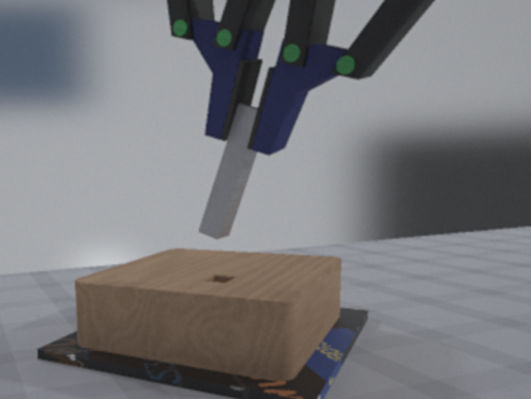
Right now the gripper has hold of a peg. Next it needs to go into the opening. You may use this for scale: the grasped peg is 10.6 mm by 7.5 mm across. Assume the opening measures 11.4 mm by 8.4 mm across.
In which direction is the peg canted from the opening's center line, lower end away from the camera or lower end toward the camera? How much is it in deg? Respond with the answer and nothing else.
Away, 7°
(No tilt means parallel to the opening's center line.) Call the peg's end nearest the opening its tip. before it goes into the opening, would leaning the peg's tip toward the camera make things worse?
no
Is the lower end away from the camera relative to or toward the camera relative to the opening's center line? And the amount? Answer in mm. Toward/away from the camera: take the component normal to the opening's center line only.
Hard to tell from this view: probably between 12 mm toward and 2 mm toward. I'd look again from closer, or from another side.
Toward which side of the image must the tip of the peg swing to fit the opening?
Right
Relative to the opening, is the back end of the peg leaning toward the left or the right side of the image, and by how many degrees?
Toward the right side, 18 degrees
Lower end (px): (213, 234)
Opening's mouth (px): (219, 278)
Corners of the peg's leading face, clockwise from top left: (199, 232), (210, 229), (227, 236), (216, 239)
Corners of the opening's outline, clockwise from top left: (201, 280), (214, 274), (236, 276), (224, 282)
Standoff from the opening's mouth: 16 mm
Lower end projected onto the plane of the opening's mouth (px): (214, 281)
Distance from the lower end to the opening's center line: 5 mm
